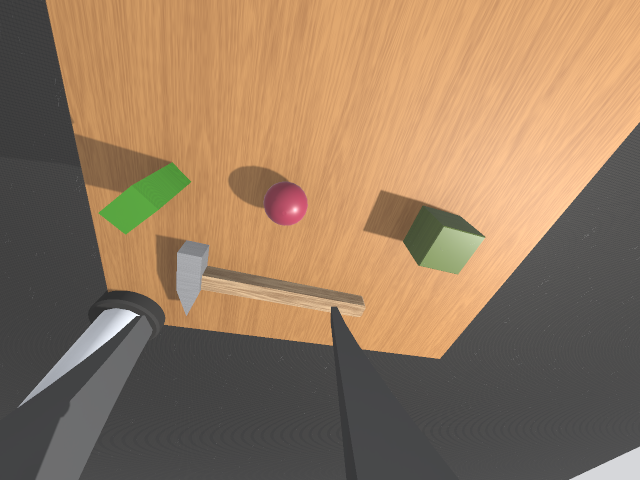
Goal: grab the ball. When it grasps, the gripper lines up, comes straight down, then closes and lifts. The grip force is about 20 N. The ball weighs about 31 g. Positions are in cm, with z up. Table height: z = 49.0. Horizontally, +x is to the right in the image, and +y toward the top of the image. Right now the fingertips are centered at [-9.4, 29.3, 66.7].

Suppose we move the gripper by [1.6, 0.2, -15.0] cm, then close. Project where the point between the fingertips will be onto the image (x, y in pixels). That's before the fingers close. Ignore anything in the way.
[287, 201]

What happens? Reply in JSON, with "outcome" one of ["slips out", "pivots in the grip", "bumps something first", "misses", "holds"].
{"outcome": "holds"}
